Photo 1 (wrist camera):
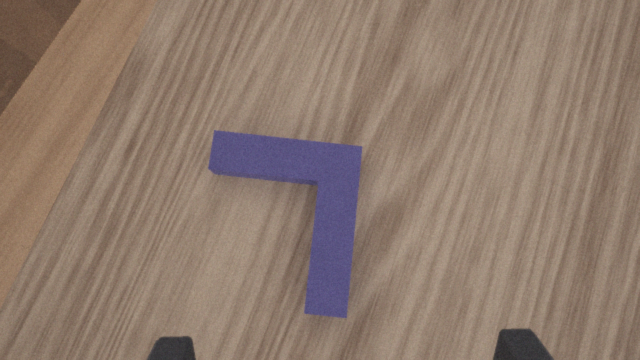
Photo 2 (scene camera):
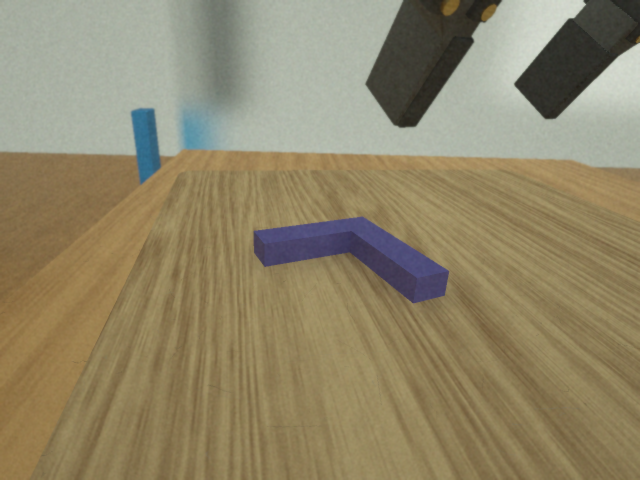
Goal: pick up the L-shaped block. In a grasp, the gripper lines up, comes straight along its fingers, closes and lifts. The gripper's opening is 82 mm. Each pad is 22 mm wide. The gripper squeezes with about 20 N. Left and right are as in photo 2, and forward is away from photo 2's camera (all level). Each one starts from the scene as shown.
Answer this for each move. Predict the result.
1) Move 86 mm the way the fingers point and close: A finger catches its edge, and pushes it aside.
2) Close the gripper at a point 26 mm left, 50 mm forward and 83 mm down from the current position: It's held firmly, and lifts cleanly.
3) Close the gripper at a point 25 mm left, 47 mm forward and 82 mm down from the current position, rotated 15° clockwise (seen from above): It's held firmly, and lifts cleanly.
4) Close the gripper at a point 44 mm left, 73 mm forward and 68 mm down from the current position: The fingers miss it, and close on air.
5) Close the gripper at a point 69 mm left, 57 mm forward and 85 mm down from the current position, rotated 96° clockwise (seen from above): It's held firmly, and lifts cleanly.
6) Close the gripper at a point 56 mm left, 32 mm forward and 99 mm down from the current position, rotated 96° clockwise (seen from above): A finger hits the table on the way in.
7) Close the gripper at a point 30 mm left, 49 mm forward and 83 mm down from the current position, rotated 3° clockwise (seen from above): It's held firmly, and lifts cleanly.
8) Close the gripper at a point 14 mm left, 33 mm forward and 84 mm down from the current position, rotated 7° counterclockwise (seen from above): It's held firmly, and lifts cleanly.
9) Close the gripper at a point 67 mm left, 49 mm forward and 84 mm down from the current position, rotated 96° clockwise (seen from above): It's held firmly, and lifts cleanly.
